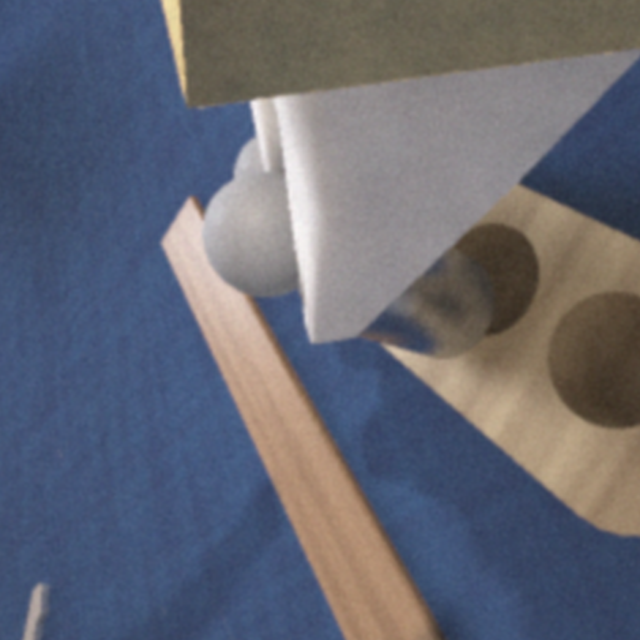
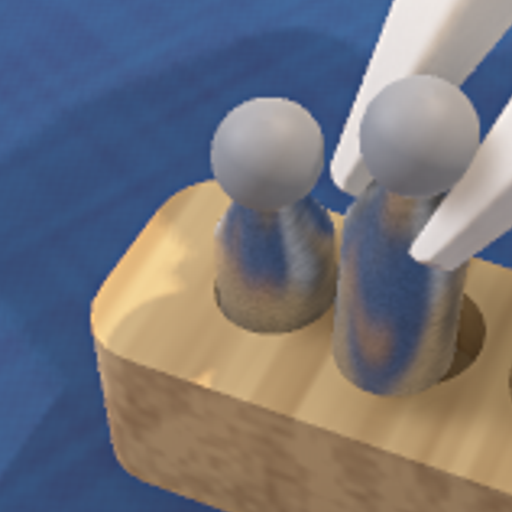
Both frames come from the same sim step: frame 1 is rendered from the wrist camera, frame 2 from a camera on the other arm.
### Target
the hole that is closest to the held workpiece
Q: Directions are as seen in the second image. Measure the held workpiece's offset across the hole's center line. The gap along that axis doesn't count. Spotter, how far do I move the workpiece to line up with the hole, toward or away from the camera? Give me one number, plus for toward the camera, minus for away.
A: -4.4 mm
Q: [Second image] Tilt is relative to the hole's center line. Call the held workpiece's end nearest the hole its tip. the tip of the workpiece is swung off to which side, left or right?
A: left
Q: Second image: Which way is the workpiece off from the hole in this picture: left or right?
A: left
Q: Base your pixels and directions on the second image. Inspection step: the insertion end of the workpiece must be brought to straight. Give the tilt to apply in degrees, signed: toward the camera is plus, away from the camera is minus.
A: -2°
